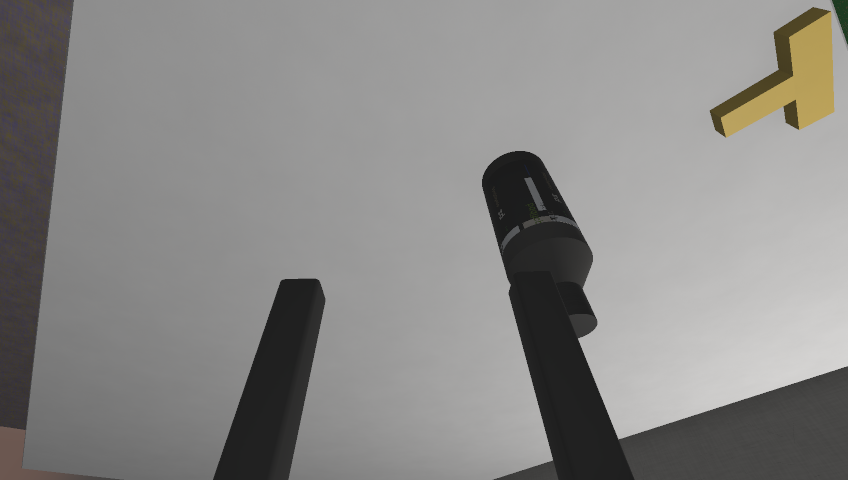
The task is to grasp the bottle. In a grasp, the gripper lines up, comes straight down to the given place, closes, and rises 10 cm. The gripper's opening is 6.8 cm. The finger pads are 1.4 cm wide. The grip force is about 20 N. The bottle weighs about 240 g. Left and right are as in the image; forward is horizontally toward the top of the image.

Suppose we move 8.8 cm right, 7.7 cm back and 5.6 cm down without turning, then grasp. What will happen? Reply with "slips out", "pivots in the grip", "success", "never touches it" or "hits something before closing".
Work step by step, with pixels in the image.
Open fingertips: (502, 293) and (607, 289)
Their height above the table: 13.3 cm
Way in: clear.
The fingers overlap it by 2.5 cm from their tips.
Width at the pads: 2.8 cm
Once gripped, the pads press on it head-on.
Weight: about 240 g
Center of mass: (532, 225), 0.3 cm horizontally from the middle of where it's gripped
The pads can hold that.
Answer: success
